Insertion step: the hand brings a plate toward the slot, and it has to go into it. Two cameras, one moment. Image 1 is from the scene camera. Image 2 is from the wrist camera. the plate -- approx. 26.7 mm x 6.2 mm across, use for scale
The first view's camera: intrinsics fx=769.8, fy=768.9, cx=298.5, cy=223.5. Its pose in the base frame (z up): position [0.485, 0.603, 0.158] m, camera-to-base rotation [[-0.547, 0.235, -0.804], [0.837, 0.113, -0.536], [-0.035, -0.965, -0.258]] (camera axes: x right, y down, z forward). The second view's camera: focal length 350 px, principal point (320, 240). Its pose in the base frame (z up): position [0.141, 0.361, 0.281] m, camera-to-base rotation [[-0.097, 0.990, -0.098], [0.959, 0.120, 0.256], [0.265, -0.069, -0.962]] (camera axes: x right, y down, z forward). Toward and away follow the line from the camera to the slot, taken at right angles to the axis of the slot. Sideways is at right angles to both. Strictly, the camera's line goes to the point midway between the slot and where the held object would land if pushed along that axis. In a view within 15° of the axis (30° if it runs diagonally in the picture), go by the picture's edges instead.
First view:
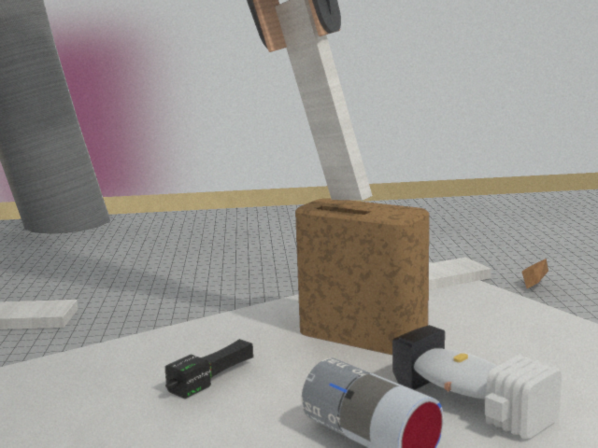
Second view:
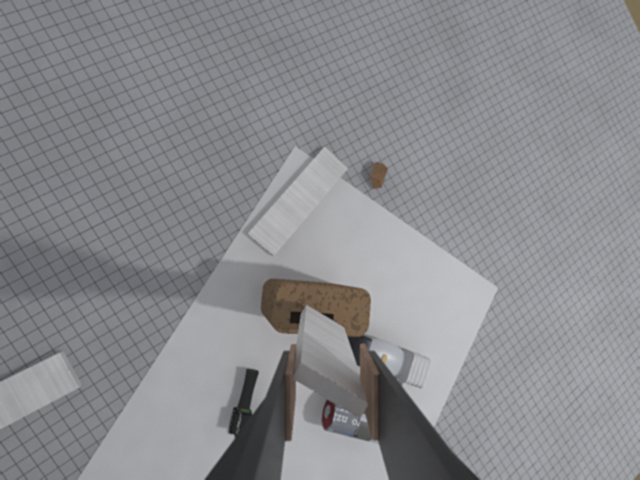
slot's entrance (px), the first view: (342, 210)
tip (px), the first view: (351, 198)
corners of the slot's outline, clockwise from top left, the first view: (314, 208), (322, 205), (371, 211), (364, 214)
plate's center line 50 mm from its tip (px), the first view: (322, 98)
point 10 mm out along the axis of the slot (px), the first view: (342, 190)
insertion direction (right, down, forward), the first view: [0.04, 0.97, 0.26]
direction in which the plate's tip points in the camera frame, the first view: [0.29, 0.93, 0.21]
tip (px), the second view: (322, 320)
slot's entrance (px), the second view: (312, 318)
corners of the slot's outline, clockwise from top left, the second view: (290, 311), (333, 313), (332, 325), (289, 323)
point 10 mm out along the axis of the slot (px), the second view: (316, 321)
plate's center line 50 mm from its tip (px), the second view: (325, 346)
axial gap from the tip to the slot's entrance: 6.5 mm
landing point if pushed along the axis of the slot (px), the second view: (319, 318)
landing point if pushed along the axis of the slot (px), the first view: (351, 211)
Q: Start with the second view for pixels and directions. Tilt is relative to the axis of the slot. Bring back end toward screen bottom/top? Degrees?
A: Toward screen top, 11°
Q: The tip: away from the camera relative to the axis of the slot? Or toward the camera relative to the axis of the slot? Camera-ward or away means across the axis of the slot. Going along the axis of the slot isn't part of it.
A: away
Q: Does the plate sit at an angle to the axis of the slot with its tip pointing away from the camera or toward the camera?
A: away
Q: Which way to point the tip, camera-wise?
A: Toward the camera.
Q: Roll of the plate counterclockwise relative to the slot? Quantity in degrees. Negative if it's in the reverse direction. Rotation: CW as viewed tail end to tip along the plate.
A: -25
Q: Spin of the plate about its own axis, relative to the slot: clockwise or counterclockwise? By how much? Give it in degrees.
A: clockwise, 25 degrees
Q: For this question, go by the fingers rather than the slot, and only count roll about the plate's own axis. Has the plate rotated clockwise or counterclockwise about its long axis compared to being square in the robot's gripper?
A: clockwise
